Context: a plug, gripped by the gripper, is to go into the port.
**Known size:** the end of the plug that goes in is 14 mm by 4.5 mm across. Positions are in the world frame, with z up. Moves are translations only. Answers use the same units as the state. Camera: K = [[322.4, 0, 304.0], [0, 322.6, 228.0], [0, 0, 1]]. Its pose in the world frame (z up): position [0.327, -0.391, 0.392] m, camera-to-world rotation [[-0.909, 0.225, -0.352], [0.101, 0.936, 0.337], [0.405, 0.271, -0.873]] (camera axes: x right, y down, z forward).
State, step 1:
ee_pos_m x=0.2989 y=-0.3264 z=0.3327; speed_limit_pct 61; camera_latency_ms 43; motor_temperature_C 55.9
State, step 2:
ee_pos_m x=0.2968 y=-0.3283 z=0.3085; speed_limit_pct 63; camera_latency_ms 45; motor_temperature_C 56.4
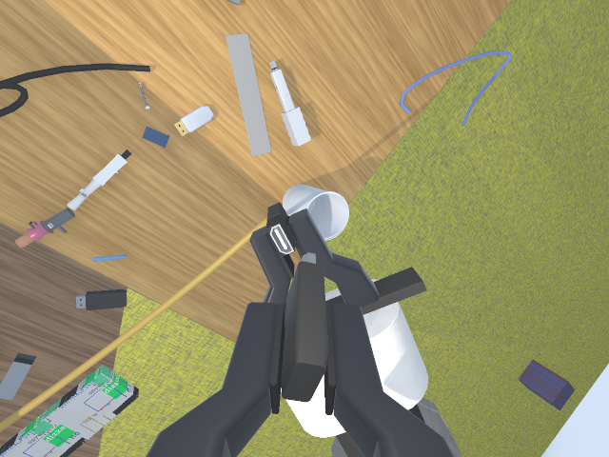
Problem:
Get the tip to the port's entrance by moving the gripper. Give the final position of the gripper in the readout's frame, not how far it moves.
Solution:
x=0.2965 y=-0.3299 z=0.2810

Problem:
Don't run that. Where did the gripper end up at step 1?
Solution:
x=0.2989 y=-0.3264 z=0.3327
